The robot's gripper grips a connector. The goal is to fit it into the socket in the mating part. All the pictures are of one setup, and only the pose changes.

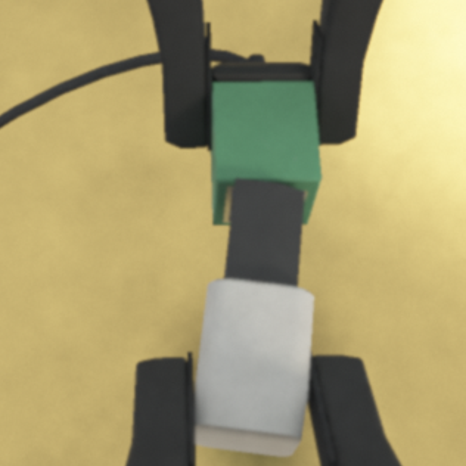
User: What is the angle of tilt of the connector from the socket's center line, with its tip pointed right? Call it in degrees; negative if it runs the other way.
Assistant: 8

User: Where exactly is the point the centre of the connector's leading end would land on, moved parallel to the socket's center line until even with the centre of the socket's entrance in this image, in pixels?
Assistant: (267, 192)

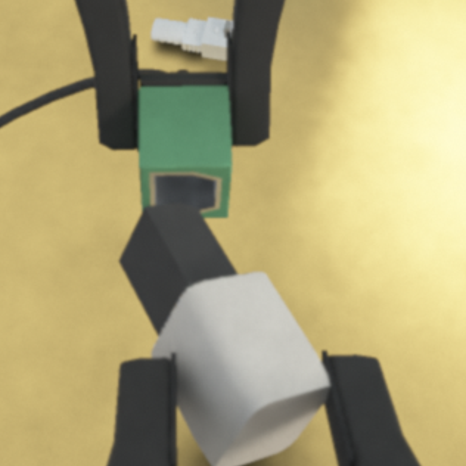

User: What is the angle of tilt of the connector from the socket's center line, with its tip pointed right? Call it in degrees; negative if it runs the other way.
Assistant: -25

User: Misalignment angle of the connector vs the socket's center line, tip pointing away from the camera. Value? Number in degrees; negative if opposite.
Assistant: 5

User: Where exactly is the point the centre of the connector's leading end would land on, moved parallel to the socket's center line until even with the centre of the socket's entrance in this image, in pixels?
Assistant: (159, 151)

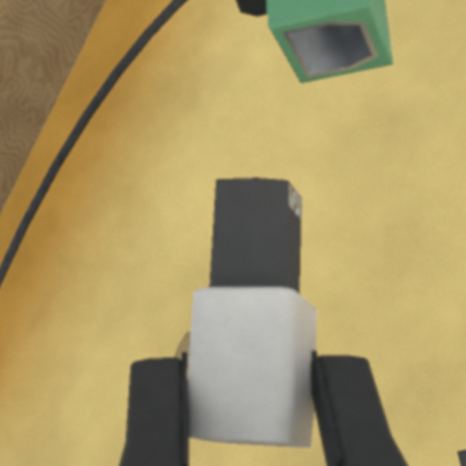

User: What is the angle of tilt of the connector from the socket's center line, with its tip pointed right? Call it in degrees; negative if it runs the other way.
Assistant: 5

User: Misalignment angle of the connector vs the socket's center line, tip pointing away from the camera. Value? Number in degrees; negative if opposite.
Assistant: -9

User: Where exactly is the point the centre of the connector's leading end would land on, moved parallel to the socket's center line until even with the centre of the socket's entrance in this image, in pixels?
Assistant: (256, 60)

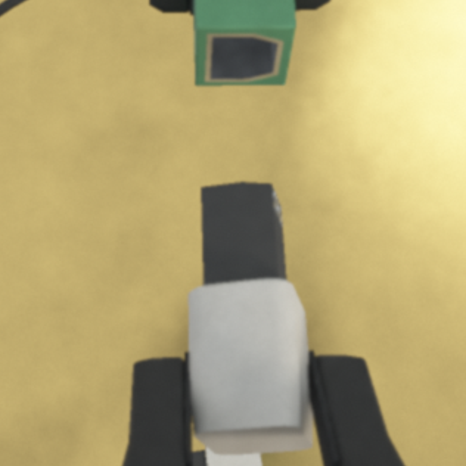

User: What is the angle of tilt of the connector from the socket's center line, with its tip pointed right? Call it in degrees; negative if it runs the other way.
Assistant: 0

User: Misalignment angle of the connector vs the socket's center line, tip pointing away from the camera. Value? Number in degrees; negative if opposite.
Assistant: 0

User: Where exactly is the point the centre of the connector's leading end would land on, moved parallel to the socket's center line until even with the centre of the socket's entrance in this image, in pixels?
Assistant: (236, 61)

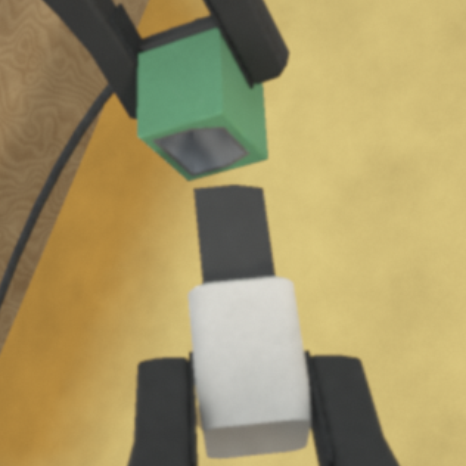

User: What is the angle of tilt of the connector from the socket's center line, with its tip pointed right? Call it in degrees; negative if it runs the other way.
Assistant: -4

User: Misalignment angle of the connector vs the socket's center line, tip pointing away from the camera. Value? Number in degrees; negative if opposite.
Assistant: 0

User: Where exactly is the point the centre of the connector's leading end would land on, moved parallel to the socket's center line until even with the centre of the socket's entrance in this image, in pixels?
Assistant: (225, 127)

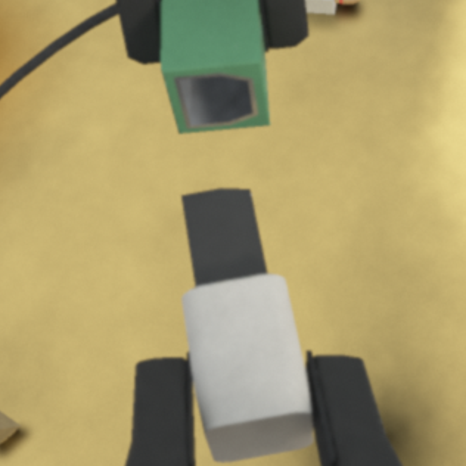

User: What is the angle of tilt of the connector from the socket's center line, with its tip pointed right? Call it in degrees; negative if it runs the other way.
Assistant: -8

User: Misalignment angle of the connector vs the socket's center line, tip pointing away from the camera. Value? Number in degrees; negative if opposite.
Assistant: 0

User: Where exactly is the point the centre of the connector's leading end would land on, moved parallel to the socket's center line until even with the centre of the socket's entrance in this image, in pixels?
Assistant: (216, 114)
